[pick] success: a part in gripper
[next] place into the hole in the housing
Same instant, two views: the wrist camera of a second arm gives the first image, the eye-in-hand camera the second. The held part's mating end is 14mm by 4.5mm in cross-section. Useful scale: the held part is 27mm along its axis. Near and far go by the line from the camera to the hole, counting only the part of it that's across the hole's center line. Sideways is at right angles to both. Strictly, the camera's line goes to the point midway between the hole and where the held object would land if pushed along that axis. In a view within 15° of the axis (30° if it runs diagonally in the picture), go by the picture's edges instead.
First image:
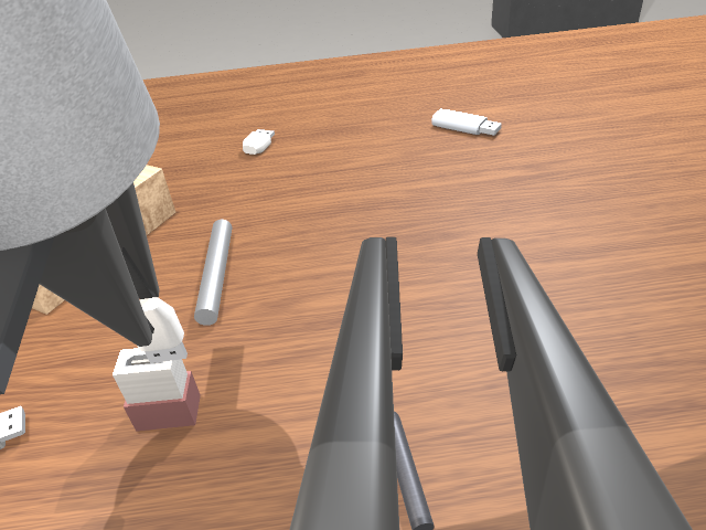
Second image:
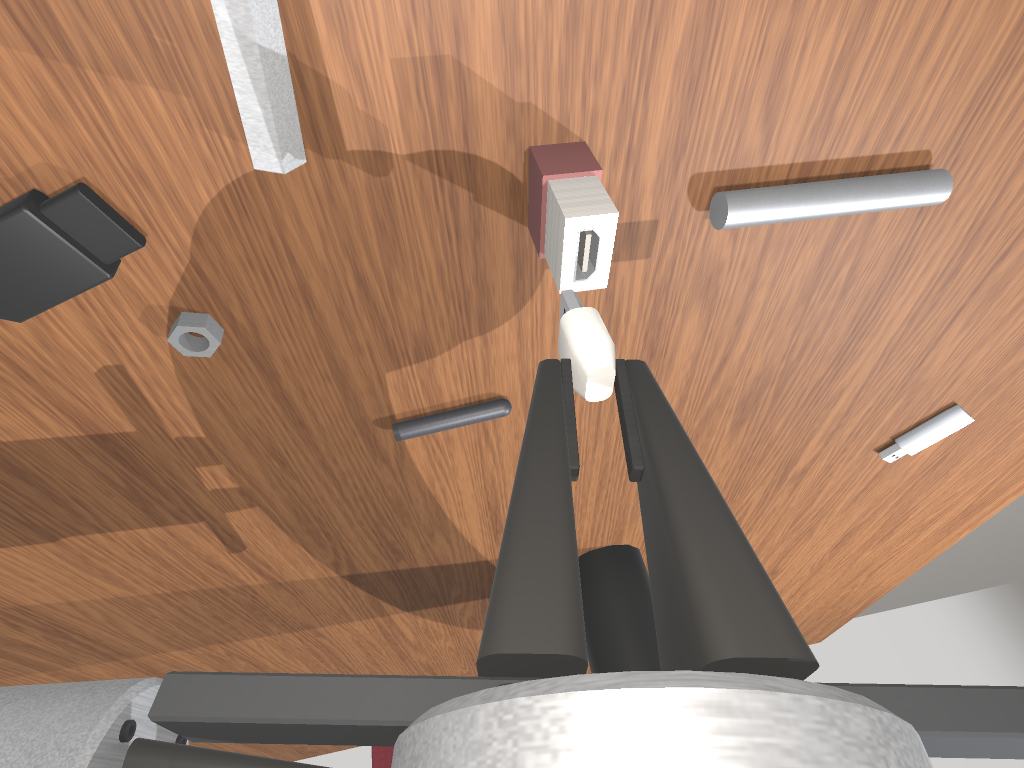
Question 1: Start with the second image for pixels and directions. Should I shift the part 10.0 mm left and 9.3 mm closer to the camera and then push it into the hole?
No. That move goes the wrong way. Swing the part's back end 3° farther from the camera, pivoting on its leading end. Move the part 10.0 mm right and 9.3 mm closer to the camera. Then push it straight in.
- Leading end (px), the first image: (169, 357)
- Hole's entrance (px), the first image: (144, 359)
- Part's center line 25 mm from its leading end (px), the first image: (146, 309)
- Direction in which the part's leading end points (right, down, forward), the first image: [0.13, 0.77, 0.63]
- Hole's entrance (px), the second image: (587, 255)
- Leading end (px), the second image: (568, 311)
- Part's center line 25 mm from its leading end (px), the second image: (596, 377)
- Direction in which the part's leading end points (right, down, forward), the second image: [-0.19, -0.70, 0.69]
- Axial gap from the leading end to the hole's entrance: 5.9 mm
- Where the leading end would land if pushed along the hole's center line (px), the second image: (562, 296)
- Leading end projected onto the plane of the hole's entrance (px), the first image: (173, 367)

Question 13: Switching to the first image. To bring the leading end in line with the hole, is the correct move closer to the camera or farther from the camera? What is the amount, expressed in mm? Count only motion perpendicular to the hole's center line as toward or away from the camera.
Farther, 10.6 mm
